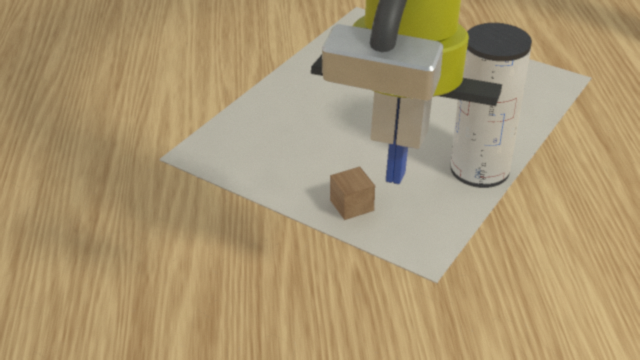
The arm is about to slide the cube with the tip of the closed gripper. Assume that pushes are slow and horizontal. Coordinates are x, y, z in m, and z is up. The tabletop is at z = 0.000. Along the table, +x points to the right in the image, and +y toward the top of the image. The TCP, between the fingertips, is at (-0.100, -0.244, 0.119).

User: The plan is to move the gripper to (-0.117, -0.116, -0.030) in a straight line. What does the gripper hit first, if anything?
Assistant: The cube
